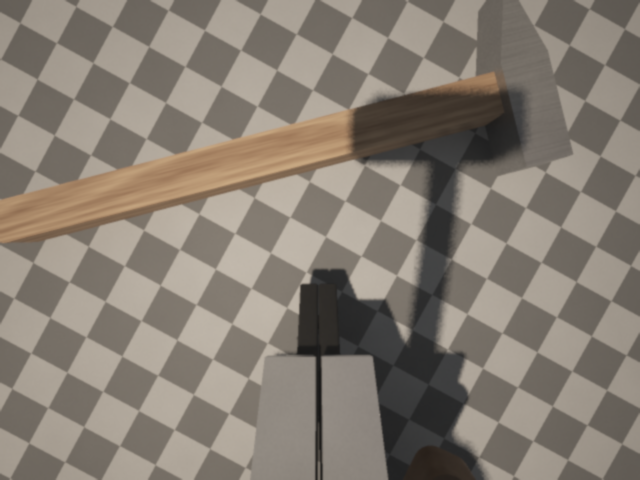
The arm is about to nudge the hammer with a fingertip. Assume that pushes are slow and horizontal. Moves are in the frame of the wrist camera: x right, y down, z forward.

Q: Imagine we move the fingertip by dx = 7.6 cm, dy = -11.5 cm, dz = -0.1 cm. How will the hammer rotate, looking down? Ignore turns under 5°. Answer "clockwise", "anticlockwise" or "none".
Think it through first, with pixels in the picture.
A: The push goes from (318, 292) to (485, 39).
In the picture, it goes mostly up.
The center of mass is at (472, 108).
The push's line passes left of the center of mass.
Pushing up, left of the center of mass, turns it clockwise.
Answer: clockwise
